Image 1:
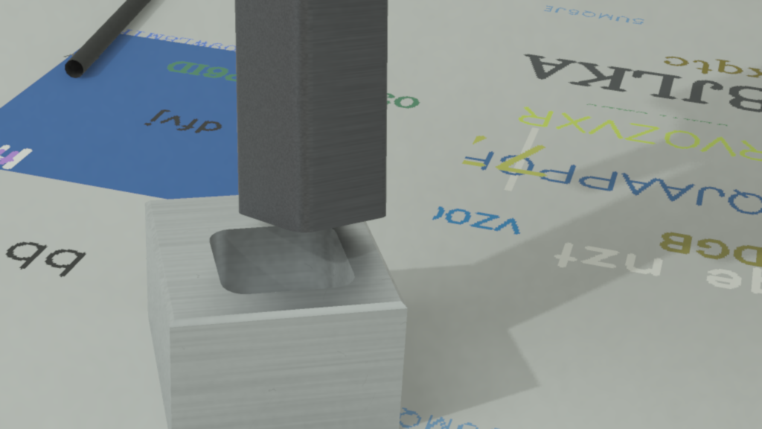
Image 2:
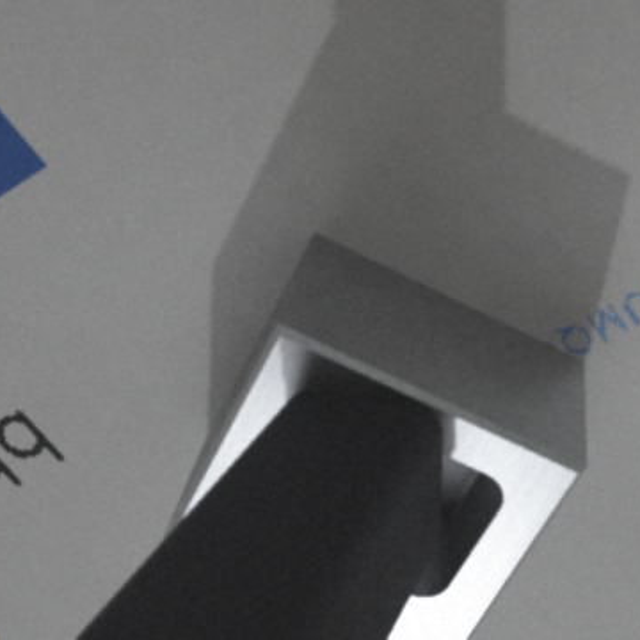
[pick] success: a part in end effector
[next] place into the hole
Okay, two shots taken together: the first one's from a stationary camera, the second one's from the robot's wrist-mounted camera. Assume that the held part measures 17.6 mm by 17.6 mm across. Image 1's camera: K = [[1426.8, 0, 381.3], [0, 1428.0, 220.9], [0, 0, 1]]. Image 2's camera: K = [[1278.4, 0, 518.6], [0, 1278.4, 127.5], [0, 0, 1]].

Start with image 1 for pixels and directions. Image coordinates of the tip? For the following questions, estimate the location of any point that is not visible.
(312, 213)
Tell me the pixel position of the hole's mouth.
(280, 257)
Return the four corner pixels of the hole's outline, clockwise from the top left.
(206, 230), (331, 222), (359, 285), (224, 296)
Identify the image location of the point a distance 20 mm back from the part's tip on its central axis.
(311, 84)
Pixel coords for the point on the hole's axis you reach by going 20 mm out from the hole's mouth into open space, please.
(283, 136)
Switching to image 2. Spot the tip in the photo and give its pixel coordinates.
(363, 473)
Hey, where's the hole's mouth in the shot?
(397, 514)
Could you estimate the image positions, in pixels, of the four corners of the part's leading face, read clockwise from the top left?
(287, 387), (444, 412), (439, 558), (288, 530)
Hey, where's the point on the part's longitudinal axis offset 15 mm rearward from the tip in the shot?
(309, 551)
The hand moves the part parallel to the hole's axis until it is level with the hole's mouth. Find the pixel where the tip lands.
(368, 452)
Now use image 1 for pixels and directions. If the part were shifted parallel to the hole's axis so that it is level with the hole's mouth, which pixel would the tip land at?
(311, 234)
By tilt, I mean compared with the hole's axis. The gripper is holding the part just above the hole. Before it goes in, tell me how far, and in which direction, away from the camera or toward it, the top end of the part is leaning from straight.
14 degrees, away from the camera
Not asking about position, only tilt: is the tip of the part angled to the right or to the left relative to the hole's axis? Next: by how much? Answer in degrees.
Right, 2°
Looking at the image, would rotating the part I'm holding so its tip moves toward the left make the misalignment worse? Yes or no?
No
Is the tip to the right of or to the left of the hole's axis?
Right
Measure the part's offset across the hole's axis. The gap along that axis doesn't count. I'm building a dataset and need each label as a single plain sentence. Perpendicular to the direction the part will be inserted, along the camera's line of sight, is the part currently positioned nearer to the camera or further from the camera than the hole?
It is positioned further from the camera.
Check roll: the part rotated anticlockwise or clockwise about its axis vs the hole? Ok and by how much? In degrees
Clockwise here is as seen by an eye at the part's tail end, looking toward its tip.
Anticlockwise, 26°
